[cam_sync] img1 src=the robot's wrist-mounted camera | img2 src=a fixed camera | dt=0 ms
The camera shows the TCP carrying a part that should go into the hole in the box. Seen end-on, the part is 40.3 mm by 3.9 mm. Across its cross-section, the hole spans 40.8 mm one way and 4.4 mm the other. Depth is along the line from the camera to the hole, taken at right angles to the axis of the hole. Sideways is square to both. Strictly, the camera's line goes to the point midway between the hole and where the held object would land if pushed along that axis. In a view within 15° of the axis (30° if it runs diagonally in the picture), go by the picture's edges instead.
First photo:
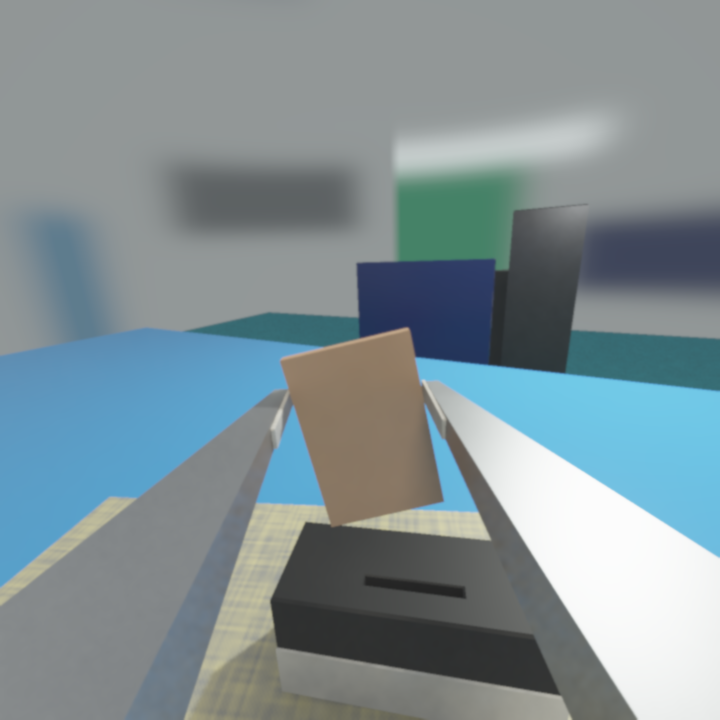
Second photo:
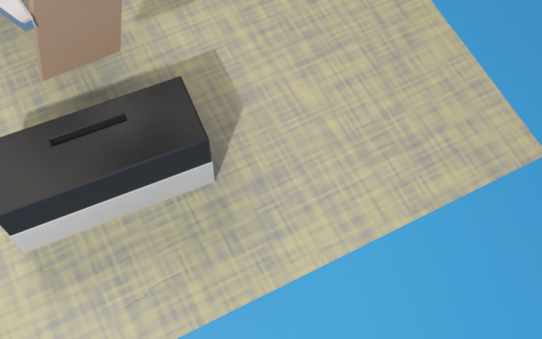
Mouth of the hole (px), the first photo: (413, 585)
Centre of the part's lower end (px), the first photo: (387, 511)
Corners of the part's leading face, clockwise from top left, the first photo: (332, 519), (441, 495), (444, 502), (331, 527)
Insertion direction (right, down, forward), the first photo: [0.04, 0.96, 0.29]
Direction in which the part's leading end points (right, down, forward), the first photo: [0.23, 0.94, 0.26]
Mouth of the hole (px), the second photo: (88, 129)
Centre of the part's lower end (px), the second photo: (80, 63)
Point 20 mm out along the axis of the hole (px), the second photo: (79, 110)
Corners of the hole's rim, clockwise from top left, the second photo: (49, 139), (124, 113), (126, 120), (51, 146)
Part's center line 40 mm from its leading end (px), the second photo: (78, 4)
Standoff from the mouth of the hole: 44 mm
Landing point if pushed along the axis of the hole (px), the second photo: (99, 110)
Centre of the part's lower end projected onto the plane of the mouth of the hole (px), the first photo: (389, 604)

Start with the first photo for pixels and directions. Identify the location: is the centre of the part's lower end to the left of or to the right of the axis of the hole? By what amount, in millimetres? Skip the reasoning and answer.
Left, 10 mm

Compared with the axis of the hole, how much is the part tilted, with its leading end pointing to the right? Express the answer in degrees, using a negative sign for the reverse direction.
11

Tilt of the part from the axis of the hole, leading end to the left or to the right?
Right

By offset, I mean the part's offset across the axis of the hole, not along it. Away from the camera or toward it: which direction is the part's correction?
Away from the camera.

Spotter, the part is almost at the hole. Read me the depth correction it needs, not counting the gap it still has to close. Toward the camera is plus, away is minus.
-9 mm

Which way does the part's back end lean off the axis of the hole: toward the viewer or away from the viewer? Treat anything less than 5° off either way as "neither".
neither

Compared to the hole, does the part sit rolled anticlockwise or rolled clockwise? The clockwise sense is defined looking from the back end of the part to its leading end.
Anticlockwise

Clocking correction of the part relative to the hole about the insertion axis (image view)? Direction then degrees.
CW 12 deg
